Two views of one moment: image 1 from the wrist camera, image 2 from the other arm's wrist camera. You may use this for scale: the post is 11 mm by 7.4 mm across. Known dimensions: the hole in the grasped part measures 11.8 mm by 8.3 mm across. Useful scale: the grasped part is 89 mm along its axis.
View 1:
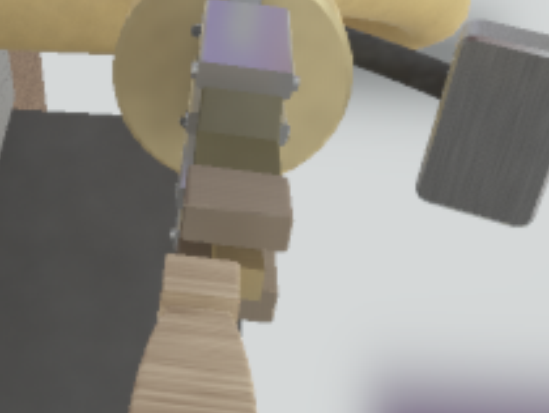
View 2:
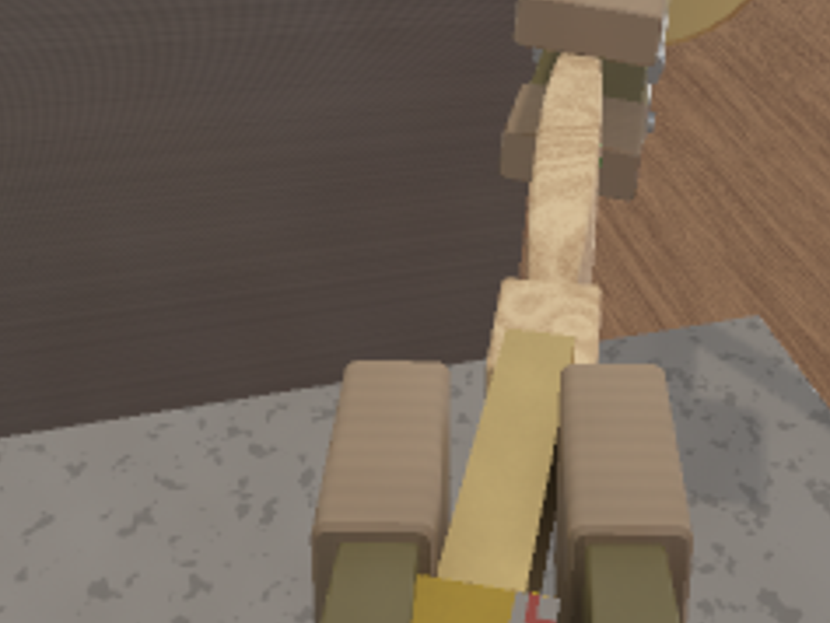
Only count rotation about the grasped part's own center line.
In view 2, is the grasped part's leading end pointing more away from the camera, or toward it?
toward
